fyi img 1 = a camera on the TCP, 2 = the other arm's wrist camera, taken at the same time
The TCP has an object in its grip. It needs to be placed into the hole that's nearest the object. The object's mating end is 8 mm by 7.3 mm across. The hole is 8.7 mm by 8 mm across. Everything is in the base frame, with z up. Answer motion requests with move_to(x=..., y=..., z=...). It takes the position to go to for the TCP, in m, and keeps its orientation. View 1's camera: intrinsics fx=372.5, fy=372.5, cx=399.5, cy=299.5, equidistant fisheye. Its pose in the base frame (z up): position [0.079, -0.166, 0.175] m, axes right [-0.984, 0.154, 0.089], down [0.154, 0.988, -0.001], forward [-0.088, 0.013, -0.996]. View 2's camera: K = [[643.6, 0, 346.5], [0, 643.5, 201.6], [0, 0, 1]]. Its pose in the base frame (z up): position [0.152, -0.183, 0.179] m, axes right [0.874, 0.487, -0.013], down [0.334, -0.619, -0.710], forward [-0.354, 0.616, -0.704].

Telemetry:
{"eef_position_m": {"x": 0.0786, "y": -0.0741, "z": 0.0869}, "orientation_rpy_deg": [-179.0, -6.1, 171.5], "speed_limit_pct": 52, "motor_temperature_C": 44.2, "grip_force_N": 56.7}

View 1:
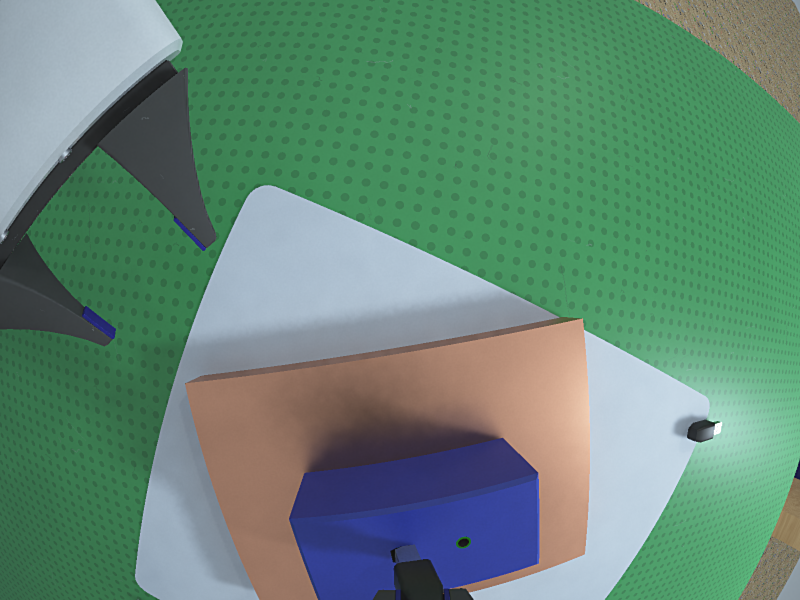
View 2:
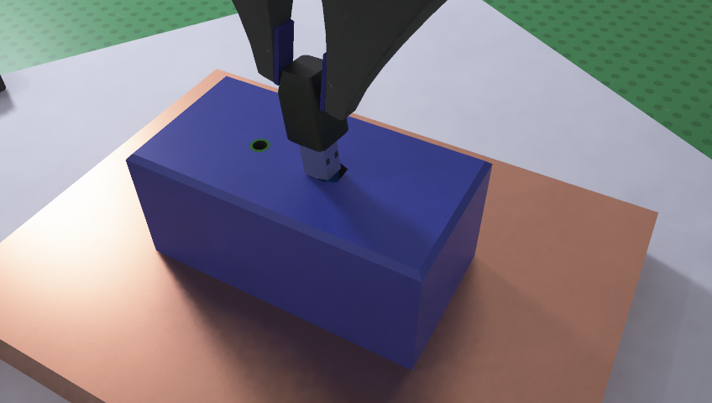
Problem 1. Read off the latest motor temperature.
44.2 C
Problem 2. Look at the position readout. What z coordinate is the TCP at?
0.0869 m
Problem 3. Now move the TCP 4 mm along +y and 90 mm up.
move_to(x=0.0786, y=-0.0701, z=0.1769)
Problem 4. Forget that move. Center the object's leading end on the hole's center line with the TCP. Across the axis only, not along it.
move_to(x=0.0797, y=-0.0731, z=0.0869)
